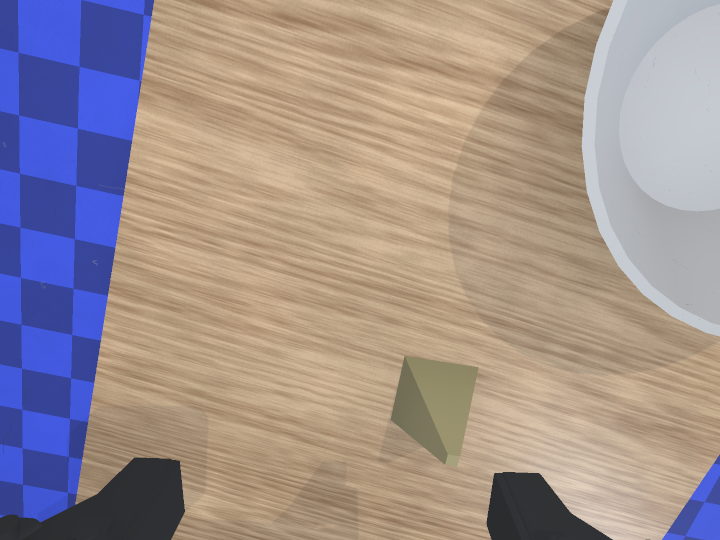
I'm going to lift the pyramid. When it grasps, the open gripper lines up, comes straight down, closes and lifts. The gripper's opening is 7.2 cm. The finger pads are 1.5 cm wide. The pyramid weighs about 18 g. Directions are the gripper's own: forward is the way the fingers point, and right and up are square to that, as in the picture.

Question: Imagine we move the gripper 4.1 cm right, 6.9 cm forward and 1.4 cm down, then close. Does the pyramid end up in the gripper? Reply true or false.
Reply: false

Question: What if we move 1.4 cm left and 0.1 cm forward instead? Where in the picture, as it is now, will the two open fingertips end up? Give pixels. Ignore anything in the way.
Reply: (127, 480) and (431, 492)

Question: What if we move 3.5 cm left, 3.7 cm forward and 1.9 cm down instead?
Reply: (130, 442) and (346, 451)

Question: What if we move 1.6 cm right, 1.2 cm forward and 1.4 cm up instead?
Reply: (263, 404) and (547, 415)
